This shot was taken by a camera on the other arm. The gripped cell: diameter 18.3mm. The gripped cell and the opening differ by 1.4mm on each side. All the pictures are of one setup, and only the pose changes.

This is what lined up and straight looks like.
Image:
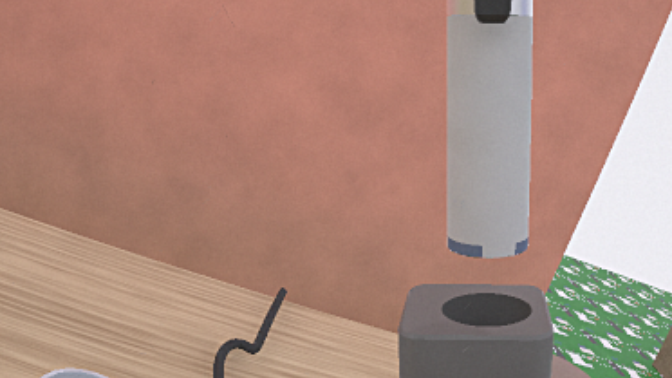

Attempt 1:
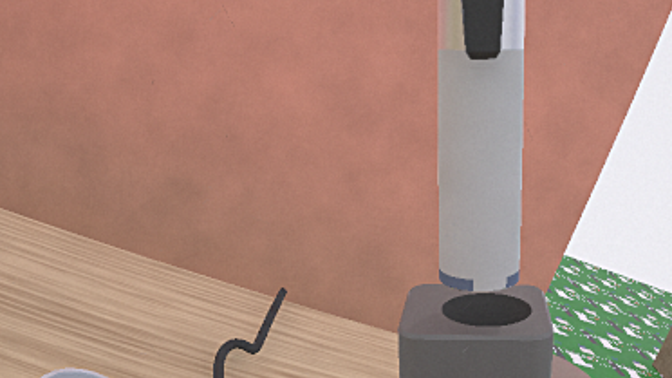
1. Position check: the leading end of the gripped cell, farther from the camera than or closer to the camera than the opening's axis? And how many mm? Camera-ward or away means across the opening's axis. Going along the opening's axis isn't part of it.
closer, 1.2 mm
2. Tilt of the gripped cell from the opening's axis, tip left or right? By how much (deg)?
0°
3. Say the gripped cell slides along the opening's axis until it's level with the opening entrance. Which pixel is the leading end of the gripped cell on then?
[478, 310]
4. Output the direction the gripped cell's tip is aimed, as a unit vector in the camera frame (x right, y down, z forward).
[0.00, 0.95, 0.30]

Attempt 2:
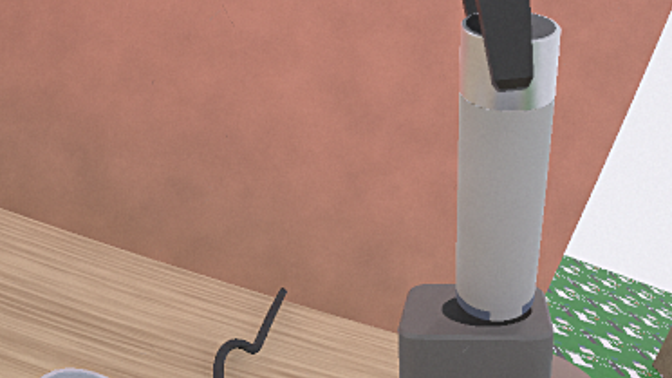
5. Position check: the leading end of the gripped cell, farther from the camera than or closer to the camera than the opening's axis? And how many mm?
farther, 0.4 mm
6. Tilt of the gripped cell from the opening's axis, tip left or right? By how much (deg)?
left, 2°
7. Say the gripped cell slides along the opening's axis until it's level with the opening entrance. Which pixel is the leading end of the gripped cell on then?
[494, 308]
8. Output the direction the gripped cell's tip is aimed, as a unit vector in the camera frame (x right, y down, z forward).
[-0.02, 0.79, 0.61]

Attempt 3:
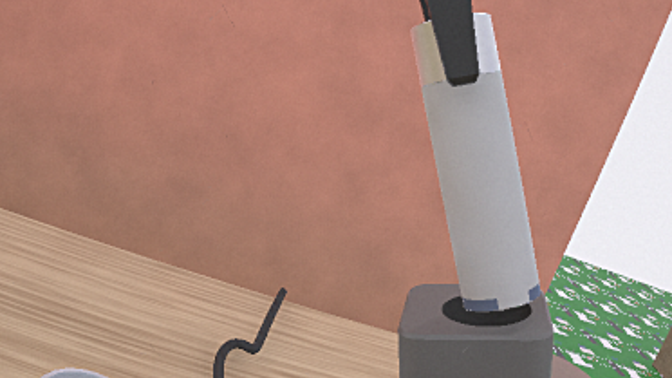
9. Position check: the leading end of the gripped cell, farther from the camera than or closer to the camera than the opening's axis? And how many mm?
farther, 0.2 mm
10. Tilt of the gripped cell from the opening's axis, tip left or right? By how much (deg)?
right, 11°
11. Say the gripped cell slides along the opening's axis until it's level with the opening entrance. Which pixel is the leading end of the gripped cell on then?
[502, 308]
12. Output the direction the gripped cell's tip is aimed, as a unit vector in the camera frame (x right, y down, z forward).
[0.19, 0.97, 0.18]

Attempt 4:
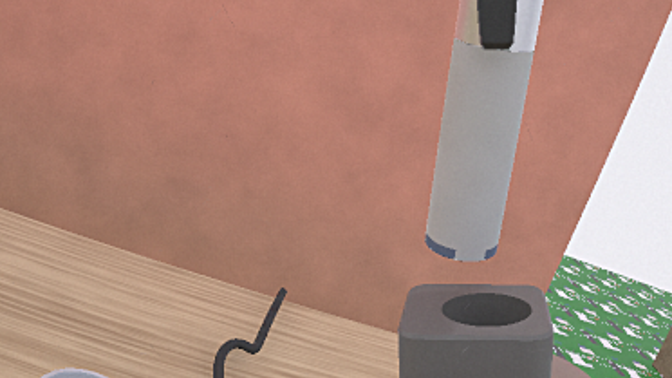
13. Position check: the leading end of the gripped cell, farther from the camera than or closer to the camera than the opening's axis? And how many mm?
farther, 16.2 mm
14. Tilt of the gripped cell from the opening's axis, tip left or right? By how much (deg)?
left, 9°
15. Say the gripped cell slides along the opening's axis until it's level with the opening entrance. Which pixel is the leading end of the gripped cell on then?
[460, 285]
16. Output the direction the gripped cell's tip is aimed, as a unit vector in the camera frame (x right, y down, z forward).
[-0.15, 0.88, 0.45]

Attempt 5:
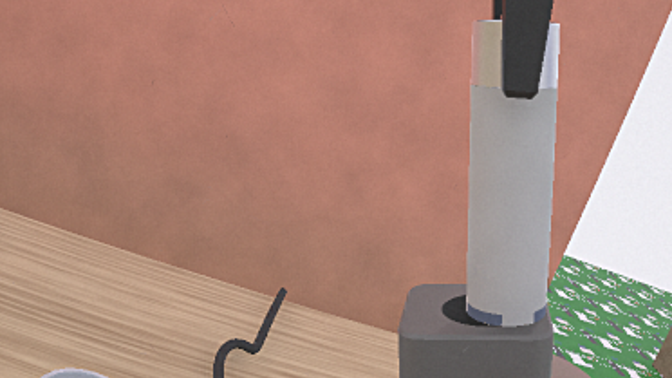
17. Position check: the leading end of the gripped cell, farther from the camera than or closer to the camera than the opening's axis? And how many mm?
closer, 2.4 mm
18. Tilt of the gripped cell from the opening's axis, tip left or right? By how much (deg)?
left, 1°
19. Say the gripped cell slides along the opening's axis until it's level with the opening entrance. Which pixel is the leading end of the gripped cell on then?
[505, 313]
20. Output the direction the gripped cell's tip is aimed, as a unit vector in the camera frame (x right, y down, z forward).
[-0.02, 0.95, 0.31]

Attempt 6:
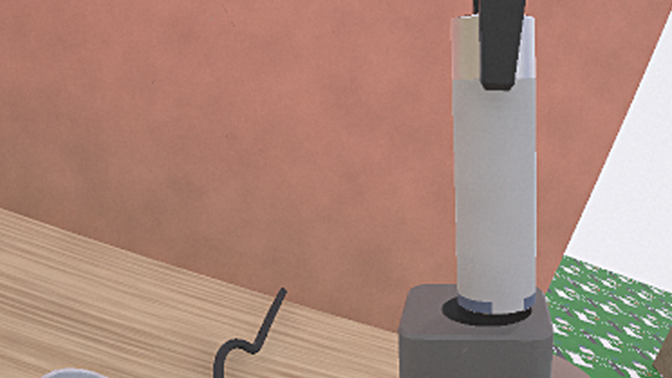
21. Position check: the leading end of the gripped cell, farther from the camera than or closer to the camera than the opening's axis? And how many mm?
farther, 1.1 mm
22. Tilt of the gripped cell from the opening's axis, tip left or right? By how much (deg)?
right, 2°
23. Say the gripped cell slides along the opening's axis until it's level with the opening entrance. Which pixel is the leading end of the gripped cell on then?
[496, 307]
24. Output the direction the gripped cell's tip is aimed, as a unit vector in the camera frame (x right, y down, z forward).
[0.02, 0.96, 0.27]
